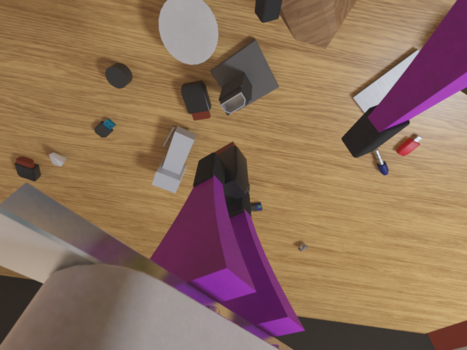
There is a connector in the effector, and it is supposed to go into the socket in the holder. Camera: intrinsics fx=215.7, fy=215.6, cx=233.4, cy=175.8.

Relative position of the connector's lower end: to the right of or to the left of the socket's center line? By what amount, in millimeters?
Left, 0.7 mm
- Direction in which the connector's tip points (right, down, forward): [0.00, -0.61, 0.79]
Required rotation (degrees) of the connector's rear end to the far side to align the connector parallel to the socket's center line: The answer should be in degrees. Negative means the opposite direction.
5.2
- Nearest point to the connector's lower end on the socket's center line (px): (225, 154)
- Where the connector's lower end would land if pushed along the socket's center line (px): (233, 104)
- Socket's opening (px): (234, 104)
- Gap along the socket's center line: 81.4 mm
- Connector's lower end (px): (223, 154)
